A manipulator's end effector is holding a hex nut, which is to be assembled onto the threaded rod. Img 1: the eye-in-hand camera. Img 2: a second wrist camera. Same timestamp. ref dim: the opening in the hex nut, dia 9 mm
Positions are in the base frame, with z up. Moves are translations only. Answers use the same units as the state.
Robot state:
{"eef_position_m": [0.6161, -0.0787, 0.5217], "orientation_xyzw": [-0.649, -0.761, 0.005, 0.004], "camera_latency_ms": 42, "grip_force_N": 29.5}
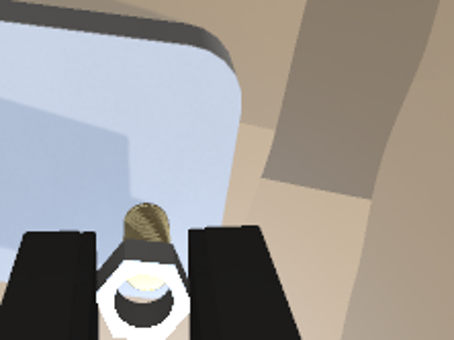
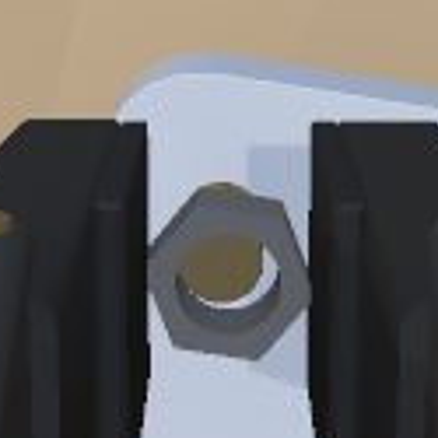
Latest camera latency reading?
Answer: 42 ms

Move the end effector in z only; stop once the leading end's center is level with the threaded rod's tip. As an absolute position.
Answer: [0.6161, -0.0787, 0.5205]
